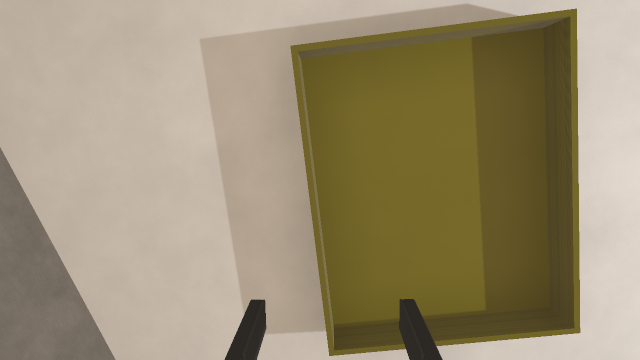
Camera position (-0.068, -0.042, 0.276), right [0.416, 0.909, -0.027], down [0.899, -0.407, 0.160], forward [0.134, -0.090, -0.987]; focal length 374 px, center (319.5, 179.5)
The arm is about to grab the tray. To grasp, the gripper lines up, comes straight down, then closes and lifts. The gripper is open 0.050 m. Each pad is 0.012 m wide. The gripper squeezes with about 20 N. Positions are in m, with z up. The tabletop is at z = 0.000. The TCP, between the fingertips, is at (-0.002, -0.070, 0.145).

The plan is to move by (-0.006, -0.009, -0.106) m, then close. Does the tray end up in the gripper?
No

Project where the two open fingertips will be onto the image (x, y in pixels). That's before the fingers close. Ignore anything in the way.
(276, 229) and (353, 228)

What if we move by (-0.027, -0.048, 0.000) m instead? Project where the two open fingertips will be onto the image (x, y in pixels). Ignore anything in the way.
(121, 300) and (252, 299)

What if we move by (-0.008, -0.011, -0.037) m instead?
(251, 267) and (356, 267)

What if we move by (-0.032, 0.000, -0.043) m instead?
(251, 210) and (356, 209)

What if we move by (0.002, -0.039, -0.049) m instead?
(216, 297) and (312, 297)

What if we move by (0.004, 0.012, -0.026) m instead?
(304, 281) and (417, 281)

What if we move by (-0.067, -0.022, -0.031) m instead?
(167, 167) and (281, 165)

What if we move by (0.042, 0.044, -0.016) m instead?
(408, 339) and (528, 339)
